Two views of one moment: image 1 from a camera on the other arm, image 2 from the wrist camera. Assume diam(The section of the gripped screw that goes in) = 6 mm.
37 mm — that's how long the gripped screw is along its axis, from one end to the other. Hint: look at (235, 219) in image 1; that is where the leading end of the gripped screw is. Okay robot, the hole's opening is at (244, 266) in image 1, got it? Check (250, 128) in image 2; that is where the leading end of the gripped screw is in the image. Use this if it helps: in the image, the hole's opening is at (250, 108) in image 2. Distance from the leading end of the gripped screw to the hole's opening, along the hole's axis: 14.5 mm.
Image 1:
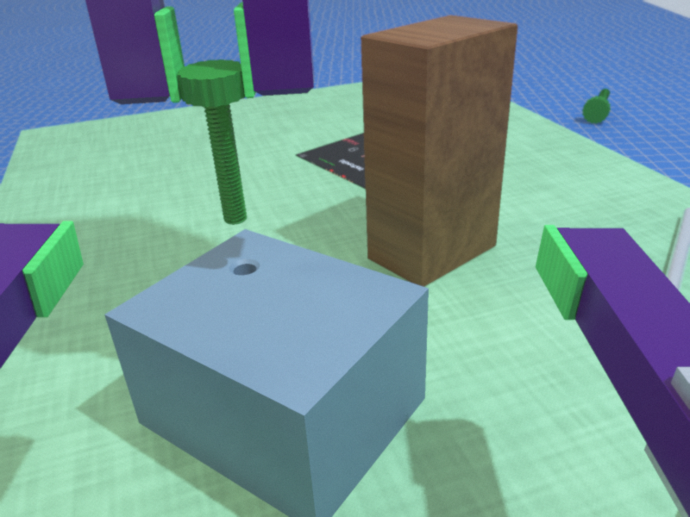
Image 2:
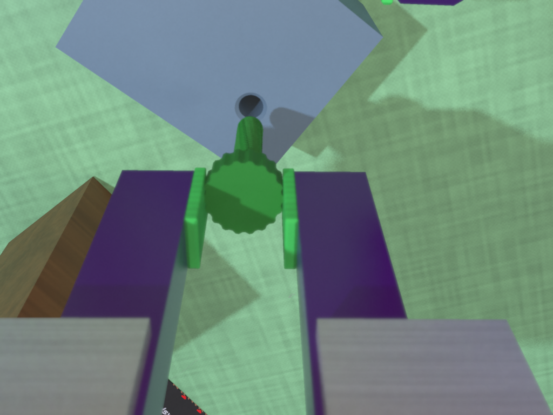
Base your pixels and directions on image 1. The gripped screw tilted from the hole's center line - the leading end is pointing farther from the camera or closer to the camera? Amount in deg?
3° farther
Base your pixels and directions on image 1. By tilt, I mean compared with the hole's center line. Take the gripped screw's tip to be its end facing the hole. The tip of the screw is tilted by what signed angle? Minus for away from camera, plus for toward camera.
-3°
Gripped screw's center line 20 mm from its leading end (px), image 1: (223, 144)
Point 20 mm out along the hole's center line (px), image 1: (233, 198)
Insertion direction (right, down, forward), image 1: [0.05, 0.85, 0.52]
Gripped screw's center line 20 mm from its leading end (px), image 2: (247, 161)
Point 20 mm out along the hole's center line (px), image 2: (248, 140)
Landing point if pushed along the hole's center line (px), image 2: (251, 105)
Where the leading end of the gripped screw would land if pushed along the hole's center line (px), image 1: (243, 268)
